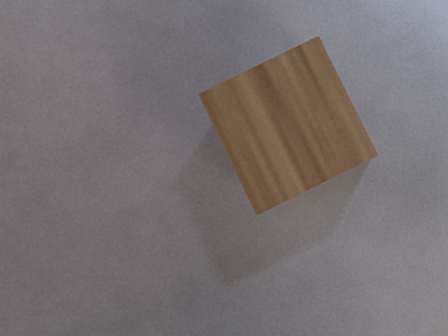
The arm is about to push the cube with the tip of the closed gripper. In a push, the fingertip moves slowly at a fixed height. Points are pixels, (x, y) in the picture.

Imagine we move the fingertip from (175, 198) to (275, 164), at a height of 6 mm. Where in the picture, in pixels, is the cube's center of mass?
(293, 129)

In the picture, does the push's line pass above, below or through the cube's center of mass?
Below it

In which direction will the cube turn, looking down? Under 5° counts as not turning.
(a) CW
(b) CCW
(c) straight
b
